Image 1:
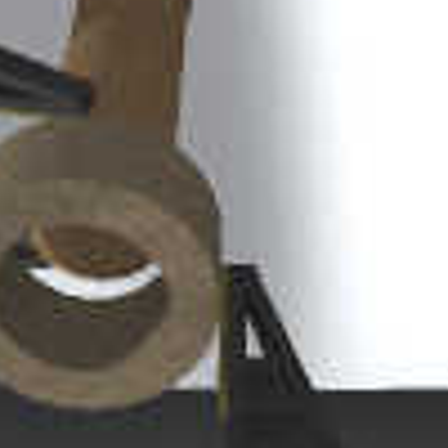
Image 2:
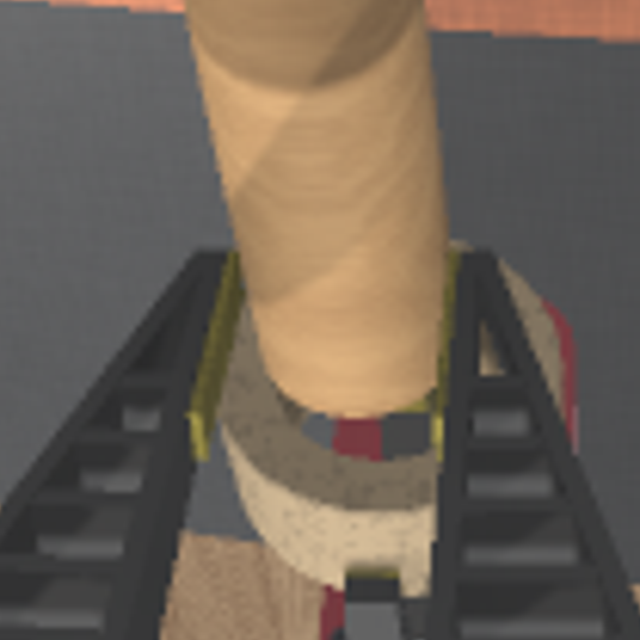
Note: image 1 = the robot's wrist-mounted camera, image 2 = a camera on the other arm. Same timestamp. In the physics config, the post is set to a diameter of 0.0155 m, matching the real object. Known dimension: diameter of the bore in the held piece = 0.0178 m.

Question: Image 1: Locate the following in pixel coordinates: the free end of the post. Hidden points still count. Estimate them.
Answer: x=96, y=232
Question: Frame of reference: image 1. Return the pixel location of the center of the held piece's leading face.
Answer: x=91, y=229
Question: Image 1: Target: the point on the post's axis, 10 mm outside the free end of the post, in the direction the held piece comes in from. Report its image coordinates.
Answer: x=87, y=285
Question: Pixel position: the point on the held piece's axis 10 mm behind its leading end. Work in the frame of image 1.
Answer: x=82, y=282
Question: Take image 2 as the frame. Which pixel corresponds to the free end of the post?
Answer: x=362, y=349
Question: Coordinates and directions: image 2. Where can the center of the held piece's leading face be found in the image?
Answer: x=386, y=366
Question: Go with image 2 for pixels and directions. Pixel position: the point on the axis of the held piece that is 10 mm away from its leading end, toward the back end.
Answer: x=397, y=433
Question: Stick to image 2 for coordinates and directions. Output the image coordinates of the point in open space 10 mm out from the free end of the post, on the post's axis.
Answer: x=374, y=418
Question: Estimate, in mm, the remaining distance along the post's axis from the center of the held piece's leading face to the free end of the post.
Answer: 2.0 mm
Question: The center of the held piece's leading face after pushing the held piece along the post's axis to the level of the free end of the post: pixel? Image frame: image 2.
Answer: x=383, y=351
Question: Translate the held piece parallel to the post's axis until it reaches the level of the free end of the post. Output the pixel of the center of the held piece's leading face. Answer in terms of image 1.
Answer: x=93, y=218
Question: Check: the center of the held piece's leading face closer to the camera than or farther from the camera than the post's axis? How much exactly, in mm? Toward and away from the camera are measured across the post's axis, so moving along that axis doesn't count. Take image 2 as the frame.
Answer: 0.5 mm closer
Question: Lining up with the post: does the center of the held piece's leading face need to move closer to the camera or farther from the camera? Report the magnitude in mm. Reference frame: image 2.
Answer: 0.5 mm farther
